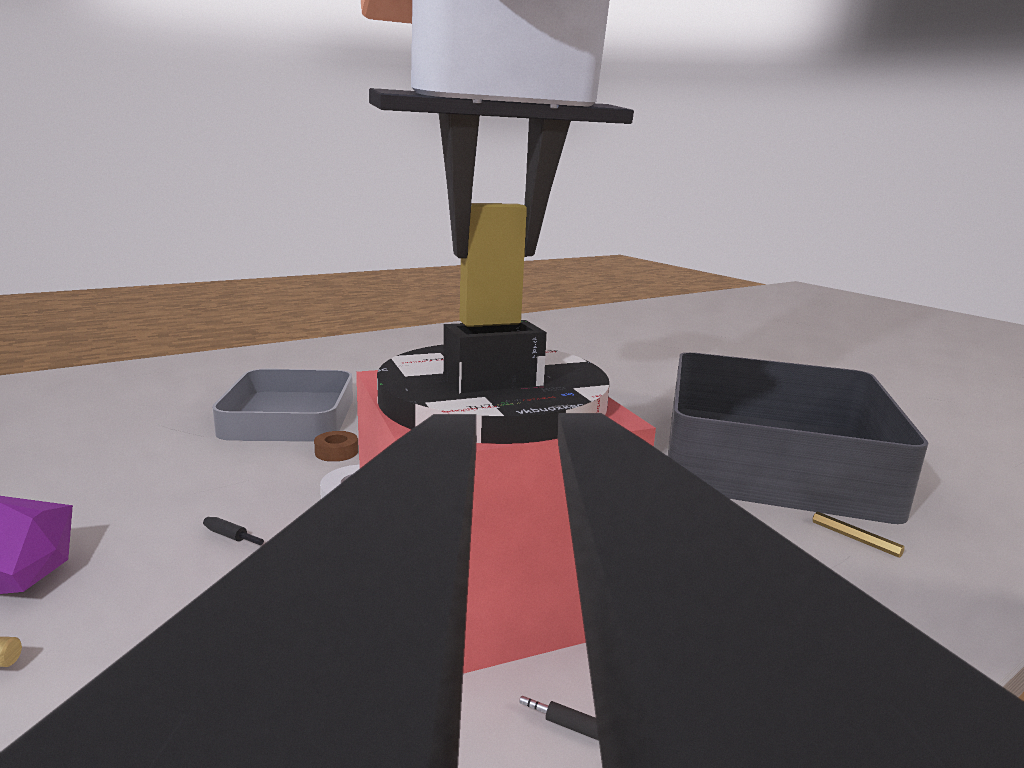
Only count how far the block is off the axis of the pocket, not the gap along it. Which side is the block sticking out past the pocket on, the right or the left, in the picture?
left
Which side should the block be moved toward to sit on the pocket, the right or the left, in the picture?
right
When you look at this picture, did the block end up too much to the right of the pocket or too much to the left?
left
